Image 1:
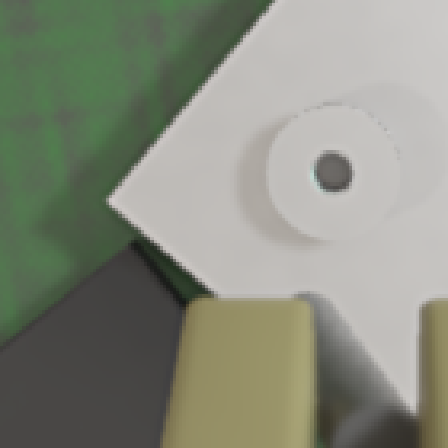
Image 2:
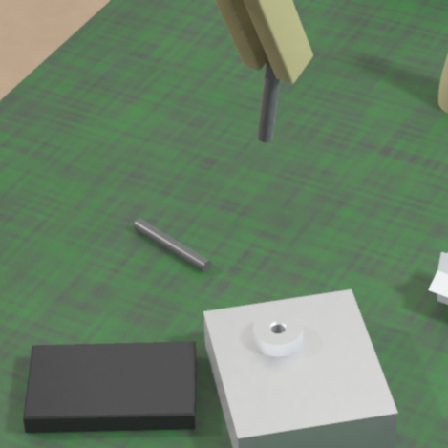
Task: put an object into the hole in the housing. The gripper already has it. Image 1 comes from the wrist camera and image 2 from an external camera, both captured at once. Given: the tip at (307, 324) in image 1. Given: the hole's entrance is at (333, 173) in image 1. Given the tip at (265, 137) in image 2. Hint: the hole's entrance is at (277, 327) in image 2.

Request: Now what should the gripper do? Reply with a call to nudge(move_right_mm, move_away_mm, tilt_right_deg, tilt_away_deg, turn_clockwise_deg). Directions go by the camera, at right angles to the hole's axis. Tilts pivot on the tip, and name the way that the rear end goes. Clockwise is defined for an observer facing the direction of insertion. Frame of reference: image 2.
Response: nudge(3.0, 3.7, -6, 4, 0)
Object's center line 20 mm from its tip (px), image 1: (341, 383)
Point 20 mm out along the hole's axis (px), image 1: (329, 186)
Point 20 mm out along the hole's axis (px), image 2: (277, 281)
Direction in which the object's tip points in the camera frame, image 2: [-0.08, 0.67, 0.74]
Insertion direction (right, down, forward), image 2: [0.02, 0.72, 0.69]
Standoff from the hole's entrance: 77.8 mm
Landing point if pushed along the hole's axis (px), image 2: (268, 335)
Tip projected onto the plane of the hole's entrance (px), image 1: (332, 213)
